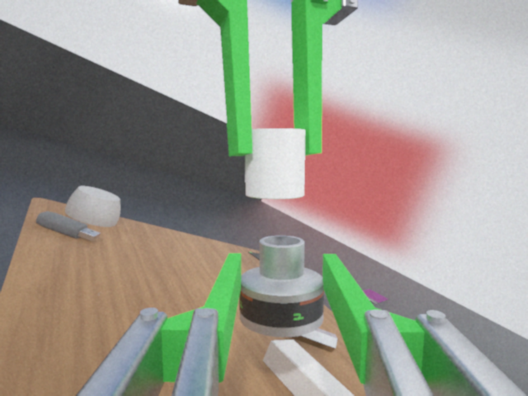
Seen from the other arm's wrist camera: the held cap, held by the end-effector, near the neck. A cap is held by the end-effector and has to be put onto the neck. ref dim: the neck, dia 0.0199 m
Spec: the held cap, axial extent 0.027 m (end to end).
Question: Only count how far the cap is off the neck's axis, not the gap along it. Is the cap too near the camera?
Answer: Yes
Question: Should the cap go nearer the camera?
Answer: No
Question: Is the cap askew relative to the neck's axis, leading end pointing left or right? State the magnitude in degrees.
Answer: 0 deg
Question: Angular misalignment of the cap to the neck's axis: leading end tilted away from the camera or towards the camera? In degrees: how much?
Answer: 0 deg
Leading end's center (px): [274, 195]
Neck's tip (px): [281, 240]
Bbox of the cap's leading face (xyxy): [245, 191, 303, 199]
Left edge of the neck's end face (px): [259, 240]
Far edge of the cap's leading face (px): [275, 191]
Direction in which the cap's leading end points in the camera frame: [0.00, 0.99, 0.14]
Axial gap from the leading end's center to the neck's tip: 20.9 mm
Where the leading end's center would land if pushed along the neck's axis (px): [274, 243]
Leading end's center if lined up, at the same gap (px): [282, 193]
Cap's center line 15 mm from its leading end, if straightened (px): [275, 159]
